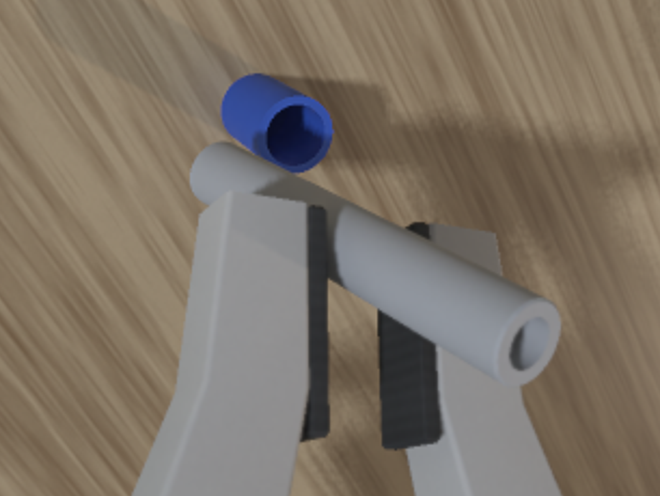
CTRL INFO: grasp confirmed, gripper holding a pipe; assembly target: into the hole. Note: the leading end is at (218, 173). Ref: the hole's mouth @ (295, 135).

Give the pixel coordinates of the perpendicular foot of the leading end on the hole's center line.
(315, 148)
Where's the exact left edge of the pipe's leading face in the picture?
(189, 179)
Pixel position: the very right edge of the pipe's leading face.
(246, 167)
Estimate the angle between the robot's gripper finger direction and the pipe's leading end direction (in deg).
57°
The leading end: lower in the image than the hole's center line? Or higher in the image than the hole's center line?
Lower
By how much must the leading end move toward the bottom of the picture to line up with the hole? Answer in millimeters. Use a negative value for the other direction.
-2.2
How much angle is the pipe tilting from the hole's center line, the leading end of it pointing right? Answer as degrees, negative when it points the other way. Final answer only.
-15
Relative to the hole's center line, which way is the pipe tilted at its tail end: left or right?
Right
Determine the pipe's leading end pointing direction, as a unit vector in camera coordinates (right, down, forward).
[-0.58, -0.28, 0.77]
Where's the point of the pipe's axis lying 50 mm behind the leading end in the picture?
(478, 315)
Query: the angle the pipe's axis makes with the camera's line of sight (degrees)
36°
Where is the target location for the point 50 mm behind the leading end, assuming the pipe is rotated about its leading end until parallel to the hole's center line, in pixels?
(371, 316)
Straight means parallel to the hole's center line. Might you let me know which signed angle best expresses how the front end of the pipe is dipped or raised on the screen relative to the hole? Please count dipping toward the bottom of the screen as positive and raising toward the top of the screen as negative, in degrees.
-3°
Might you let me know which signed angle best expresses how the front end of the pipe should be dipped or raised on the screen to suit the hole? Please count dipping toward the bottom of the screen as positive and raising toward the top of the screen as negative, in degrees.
+3°
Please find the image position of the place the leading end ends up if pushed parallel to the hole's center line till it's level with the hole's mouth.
(202, 158)
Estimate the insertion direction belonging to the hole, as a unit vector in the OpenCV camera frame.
[-0.35, -0.27, 0.90]
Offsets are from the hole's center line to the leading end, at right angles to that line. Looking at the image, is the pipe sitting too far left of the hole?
Yes
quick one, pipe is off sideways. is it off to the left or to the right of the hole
to the left
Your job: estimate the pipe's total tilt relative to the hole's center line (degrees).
15°
